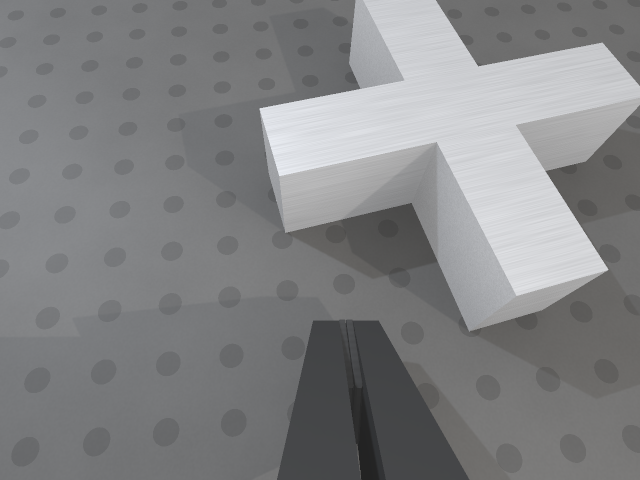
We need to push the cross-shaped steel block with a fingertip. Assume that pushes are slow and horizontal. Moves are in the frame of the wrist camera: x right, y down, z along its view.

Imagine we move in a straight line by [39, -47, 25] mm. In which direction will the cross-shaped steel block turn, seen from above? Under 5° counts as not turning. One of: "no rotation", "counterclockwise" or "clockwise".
counterclockwise
